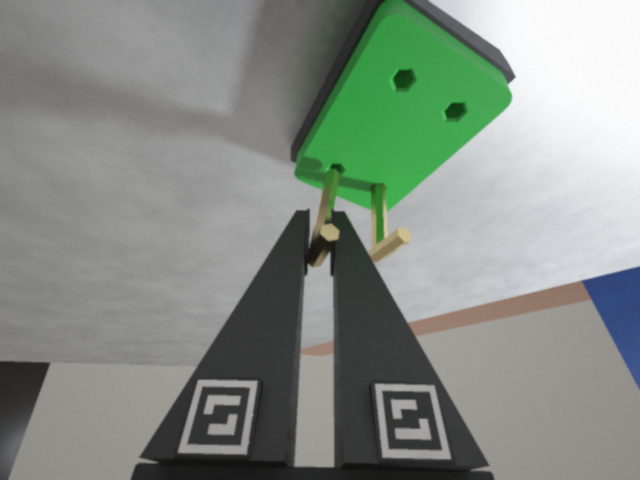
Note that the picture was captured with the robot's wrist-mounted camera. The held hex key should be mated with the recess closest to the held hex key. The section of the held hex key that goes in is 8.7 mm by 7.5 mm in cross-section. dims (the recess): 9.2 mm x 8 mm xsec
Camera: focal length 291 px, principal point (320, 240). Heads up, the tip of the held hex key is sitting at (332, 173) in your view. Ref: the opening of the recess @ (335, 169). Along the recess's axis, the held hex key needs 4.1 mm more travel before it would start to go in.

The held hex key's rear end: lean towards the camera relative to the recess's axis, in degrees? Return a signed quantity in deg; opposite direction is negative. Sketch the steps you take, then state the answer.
Tip at (332, 173)
50 mm back along its center line: (318, 245)
If it were straight, that would be at (325, 247)
The difference has a component of 2.0 px closer to the camera
At about 1.13 px/mm, that's 2.0 / 1.13 = 1.8 mm
Its rear end leans asin(1.8 / 50) = 2° that way, so its tip points farther from the camera
Answer: 2
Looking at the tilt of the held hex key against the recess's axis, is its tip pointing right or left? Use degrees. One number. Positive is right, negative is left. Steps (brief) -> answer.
Tip at (332, 173)
50 mm back along its center line: (318, 245)
If it were straight, that would be at (325, 247)
The difference has a component of 7.1 px left
At about 2.12 px/mm, that's 7.1 / 2.12 = 3.3 mm
Its rear end leans asin(3.3 / 50) = 4° that way, so its tip points right
Answer: 4
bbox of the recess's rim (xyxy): [328, 164, 343, 175]
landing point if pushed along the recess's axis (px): (333, 168)
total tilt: 4 degrees
